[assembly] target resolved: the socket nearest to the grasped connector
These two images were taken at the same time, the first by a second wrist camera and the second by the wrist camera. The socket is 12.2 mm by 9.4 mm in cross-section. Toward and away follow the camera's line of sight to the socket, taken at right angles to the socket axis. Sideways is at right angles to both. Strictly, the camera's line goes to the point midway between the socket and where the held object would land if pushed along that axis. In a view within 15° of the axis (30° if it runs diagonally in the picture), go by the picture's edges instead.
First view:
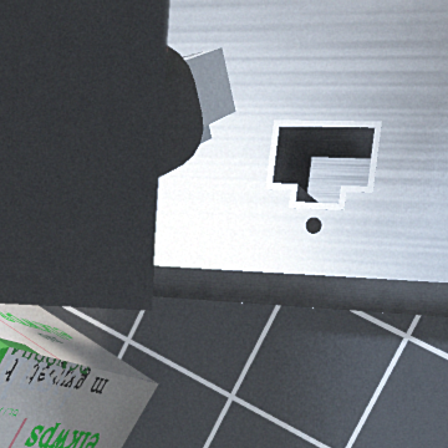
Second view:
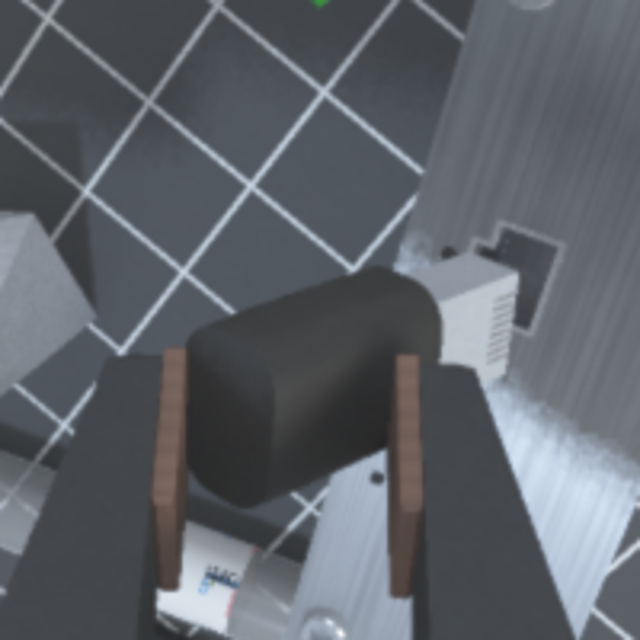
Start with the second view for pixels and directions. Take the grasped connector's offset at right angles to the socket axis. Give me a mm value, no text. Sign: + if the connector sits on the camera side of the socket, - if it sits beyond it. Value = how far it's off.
8.6

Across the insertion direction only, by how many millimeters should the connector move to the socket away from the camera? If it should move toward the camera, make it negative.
+8.6 mm

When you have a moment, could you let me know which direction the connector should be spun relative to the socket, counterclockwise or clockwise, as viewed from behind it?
Clockwise

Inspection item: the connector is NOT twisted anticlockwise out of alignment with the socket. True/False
False

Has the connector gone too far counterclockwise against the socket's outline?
Yes

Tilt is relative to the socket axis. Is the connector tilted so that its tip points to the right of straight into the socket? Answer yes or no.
yes

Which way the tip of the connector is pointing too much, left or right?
It points too much to the right.

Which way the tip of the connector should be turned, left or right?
It should be turned to the left.
